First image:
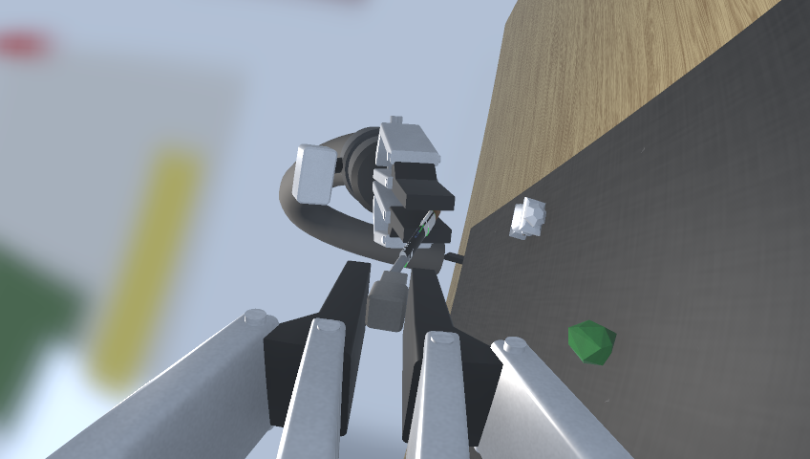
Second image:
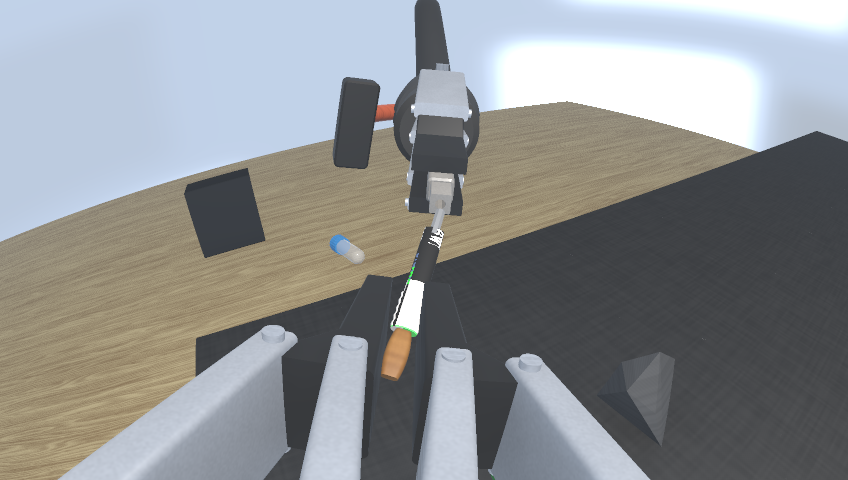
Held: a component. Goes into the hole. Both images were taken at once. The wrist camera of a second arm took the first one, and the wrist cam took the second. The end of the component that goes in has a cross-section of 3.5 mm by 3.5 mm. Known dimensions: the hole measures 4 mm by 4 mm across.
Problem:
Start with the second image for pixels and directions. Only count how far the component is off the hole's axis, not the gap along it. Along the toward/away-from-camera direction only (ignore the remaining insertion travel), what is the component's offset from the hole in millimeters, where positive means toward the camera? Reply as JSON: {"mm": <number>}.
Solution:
{"mm": 1.3}

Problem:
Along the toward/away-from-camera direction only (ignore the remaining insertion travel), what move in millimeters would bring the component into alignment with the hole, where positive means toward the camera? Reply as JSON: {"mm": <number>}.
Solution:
{"mm": -1.3}

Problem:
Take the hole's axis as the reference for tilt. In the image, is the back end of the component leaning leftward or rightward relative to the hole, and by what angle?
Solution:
Leftward, 11°

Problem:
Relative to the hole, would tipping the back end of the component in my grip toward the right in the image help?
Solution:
Yes

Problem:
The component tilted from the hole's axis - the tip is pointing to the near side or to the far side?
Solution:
near side

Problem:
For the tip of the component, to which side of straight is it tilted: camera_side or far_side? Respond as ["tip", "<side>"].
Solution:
["tip", "camera_side"]
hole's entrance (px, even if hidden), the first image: (394, 283)
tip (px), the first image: (394, 272)
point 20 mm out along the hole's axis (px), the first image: (400, 263)
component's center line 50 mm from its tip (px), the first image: (429, 221)
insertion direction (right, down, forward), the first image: [-0.10, 0.27, -0.96]
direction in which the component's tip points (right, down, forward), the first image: [-0.31, 0.39, -0.86]
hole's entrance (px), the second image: (440, 204)
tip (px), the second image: (440, 212)
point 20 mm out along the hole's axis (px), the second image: (440, 229)
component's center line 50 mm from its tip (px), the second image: (407, 317)
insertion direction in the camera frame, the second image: [0.03, -0.53, 0.85]
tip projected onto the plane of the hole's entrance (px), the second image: (440, 201)
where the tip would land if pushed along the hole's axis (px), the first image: (390, 282)

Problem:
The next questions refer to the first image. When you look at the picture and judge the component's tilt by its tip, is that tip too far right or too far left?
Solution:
The tip is too far left.

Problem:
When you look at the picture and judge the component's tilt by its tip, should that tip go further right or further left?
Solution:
The tip should go further right.
